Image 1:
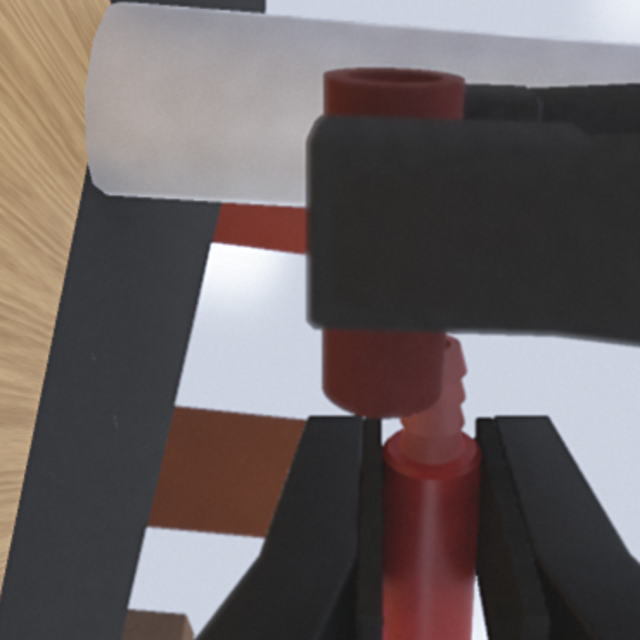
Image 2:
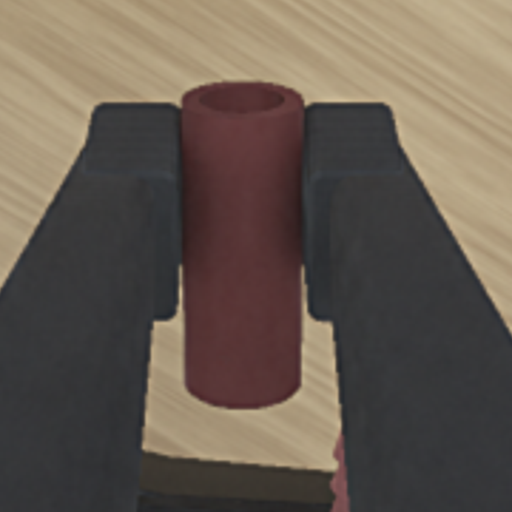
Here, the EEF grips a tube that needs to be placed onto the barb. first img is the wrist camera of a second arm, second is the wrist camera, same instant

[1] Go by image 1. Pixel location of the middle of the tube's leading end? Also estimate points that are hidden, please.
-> (381, 388)
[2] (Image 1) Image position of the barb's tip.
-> (434, 343)
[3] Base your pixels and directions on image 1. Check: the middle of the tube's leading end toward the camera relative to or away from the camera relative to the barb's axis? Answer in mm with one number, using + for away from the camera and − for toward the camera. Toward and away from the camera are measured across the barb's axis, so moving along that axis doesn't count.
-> -12
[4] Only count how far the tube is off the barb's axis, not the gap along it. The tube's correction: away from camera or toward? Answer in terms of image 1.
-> Away from the camera.
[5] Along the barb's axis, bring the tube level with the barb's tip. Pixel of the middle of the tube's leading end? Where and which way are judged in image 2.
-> (242, 394)
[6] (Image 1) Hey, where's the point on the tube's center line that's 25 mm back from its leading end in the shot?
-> (393, 100)
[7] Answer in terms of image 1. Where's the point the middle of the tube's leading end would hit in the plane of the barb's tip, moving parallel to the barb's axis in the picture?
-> (381, 398)
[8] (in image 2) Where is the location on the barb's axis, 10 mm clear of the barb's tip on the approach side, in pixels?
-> (379, 317)
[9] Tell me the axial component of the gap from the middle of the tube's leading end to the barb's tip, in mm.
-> 1 mm
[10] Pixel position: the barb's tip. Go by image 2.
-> (374, 424)
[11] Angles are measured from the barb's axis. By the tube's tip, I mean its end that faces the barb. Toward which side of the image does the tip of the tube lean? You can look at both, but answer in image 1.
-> Left
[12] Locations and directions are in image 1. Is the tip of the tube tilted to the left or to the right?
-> The tip is tilted to the left.
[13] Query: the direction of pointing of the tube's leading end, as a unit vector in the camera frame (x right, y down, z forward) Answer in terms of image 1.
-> [-0.03, 0.93, 0.37]
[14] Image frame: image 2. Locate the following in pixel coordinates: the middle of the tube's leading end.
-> (242, 384)
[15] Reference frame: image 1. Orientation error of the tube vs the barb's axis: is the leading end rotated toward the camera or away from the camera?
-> away
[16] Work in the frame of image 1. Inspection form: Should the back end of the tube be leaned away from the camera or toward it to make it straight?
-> The back end should be leaned 2° away from the camera.
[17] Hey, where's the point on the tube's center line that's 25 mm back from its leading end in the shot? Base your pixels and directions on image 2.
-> (242, 119)
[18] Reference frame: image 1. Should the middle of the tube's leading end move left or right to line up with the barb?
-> right
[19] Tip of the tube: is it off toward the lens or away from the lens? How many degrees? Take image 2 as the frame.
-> Away from the lens, 2°
